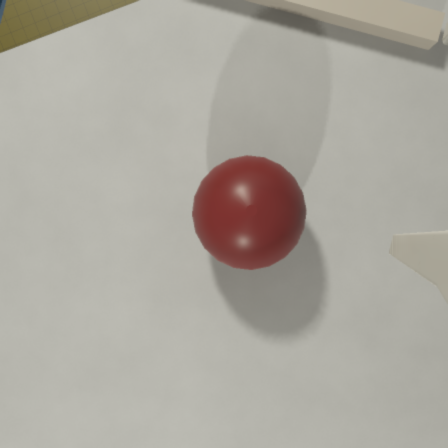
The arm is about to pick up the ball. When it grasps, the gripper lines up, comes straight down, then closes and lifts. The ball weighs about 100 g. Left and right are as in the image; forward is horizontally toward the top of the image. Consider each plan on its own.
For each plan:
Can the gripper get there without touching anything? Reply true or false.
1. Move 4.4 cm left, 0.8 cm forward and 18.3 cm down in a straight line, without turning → false
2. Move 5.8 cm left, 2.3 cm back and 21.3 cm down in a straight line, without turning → false
